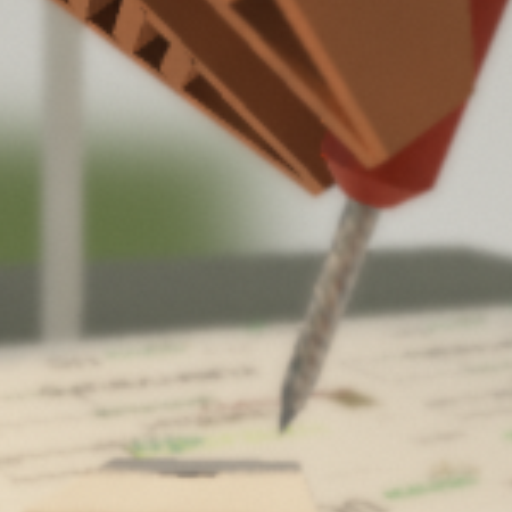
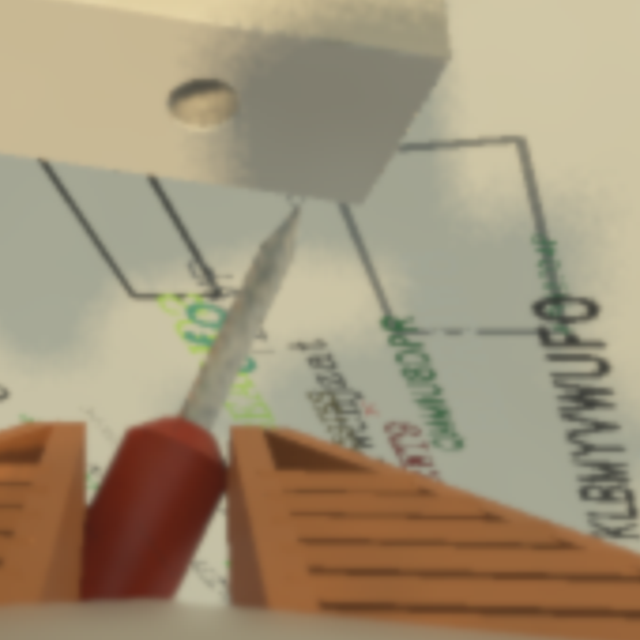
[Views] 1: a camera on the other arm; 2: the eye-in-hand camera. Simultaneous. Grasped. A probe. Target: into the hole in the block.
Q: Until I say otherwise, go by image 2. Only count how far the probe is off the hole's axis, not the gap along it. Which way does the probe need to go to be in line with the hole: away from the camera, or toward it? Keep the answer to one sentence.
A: It needs to go toward the camera.
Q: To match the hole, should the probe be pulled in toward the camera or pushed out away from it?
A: Pulled in
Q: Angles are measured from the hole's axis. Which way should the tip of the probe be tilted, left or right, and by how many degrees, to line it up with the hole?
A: Left, 26 degrees
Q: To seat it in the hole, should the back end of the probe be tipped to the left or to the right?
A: right
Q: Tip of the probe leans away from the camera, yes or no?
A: No
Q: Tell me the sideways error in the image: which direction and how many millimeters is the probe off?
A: Right, 5.7 mm
